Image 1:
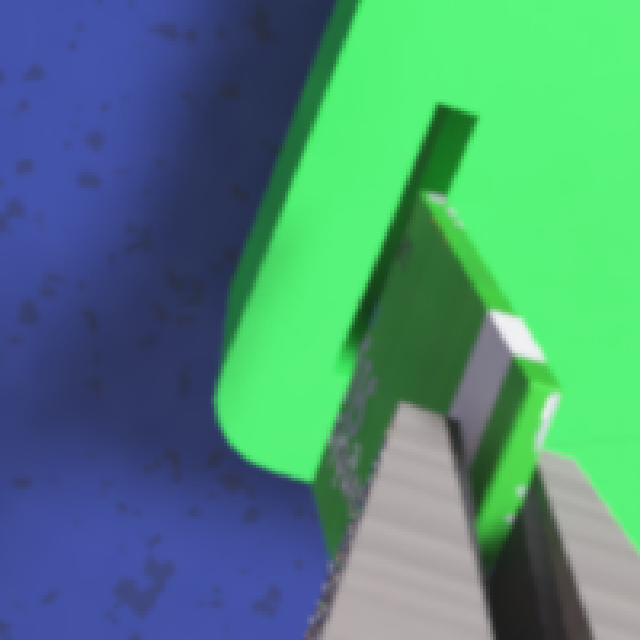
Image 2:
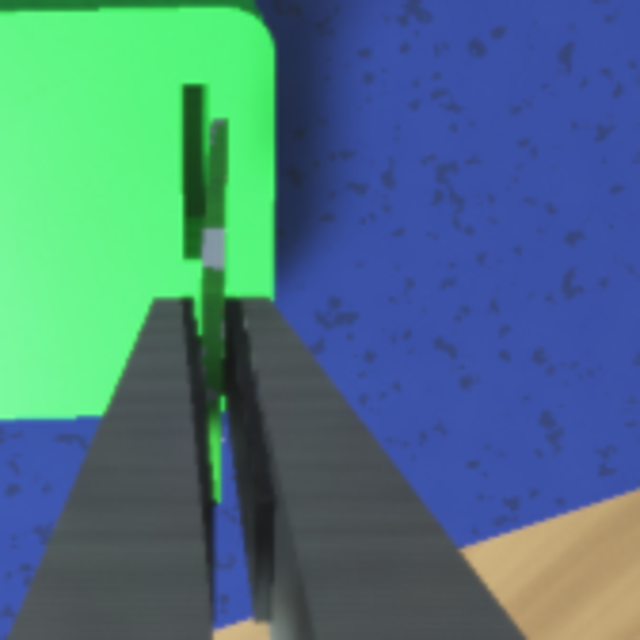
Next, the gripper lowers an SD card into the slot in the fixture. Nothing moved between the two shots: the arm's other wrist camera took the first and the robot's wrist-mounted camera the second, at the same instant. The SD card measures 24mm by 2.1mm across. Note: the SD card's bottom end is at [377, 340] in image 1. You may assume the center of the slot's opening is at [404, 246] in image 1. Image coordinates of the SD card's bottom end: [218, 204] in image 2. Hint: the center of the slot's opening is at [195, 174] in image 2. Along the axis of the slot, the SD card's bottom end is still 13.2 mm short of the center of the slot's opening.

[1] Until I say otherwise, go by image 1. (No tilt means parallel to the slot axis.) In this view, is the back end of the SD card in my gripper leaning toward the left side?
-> No
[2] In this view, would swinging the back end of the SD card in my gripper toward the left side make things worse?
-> No
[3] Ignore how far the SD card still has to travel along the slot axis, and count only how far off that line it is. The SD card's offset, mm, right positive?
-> -2.7 mm
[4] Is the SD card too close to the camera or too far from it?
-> Too far
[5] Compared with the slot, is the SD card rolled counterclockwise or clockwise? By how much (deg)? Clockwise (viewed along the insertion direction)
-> 1° clockwise
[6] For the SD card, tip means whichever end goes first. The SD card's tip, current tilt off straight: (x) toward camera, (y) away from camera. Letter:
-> y
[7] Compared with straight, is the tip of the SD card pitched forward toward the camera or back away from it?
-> The tip is pitched back away from the camera.
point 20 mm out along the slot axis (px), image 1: [417, 371]
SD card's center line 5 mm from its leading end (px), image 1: [389, 369]
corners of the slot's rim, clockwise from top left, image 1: [436, 101], [480, 115], [373, 385], [331, 372]
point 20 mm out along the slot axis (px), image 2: [205, 249]
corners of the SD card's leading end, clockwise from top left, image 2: [210, 116], [228, 117], [225, 287], [208, 286]
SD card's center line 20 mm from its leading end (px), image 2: [214, 315]
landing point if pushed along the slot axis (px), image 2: [210, 159]
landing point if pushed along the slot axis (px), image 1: [372, 260]
